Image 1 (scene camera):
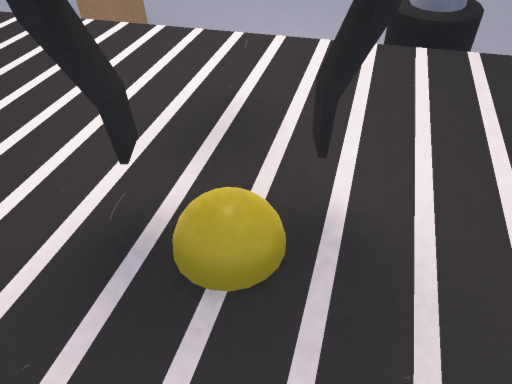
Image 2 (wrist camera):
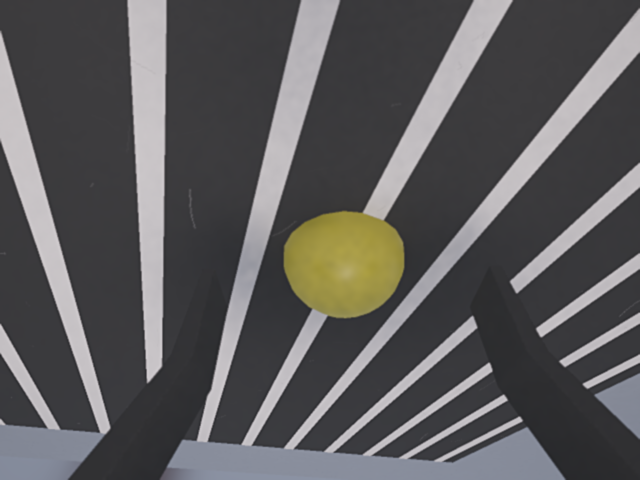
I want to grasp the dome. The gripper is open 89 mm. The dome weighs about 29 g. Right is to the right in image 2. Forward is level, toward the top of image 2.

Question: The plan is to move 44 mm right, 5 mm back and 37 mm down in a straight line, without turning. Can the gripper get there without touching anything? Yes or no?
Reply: No
